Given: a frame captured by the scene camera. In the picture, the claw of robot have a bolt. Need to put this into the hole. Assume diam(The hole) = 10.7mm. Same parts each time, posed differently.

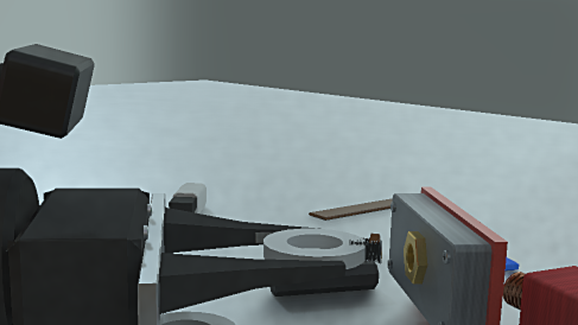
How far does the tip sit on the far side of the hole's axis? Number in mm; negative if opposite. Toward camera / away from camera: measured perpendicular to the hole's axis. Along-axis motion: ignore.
-1
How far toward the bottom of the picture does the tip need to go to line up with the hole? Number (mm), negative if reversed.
2
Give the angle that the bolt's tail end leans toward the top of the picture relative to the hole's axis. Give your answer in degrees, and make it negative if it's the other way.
3
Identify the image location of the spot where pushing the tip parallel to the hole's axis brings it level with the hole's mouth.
(410,251)
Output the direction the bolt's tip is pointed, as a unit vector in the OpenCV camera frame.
[1.00, 0.04, 0.00]

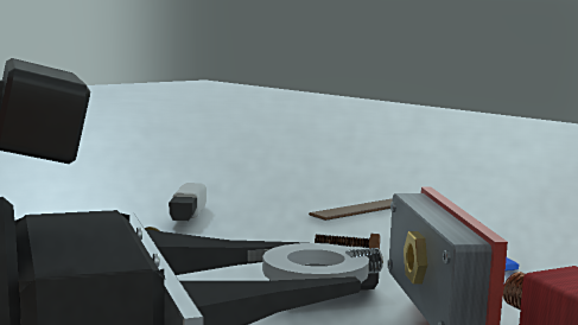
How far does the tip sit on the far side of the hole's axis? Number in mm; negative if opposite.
2
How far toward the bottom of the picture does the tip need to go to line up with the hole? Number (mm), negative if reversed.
-1
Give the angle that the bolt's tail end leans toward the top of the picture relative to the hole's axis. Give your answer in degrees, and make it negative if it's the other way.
-3
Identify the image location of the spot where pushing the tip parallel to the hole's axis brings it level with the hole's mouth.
(408,259)
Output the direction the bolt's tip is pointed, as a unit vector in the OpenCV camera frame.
[0.92, -0.05, 0.39]
